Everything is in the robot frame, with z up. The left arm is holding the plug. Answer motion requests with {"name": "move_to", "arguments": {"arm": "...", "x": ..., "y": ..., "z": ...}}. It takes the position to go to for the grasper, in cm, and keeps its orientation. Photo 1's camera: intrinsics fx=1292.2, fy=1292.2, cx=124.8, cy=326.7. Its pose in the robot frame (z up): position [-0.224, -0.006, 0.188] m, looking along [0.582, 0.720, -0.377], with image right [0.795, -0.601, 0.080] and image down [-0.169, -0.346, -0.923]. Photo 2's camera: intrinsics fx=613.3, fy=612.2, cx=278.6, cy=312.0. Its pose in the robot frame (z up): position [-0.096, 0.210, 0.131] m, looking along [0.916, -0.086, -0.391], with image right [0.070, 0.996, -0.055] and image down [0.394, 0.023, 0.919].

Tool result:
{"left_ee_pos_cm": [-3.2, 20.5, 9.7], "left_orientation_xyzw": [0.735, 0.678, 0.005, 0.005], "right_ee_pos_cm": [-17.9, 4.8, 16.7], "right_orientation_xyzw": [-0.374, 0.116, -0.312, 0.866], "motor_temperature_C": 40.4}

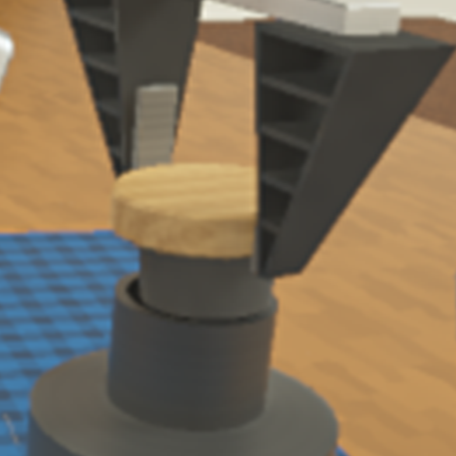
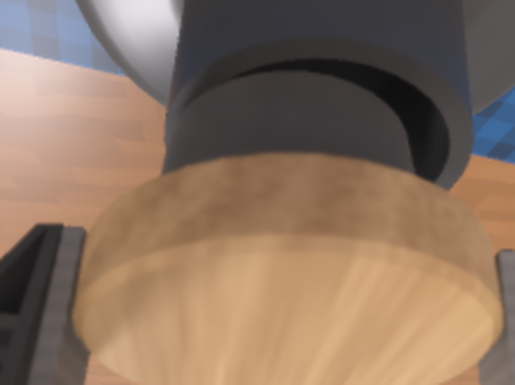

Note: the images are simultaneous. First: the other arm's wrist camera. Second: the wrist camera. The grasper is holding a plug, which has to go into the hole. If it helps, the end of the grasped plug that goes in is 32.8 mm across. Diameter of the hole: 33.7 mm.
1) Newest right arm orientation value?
[-0.374, 0.116, -0.312, 0.866]
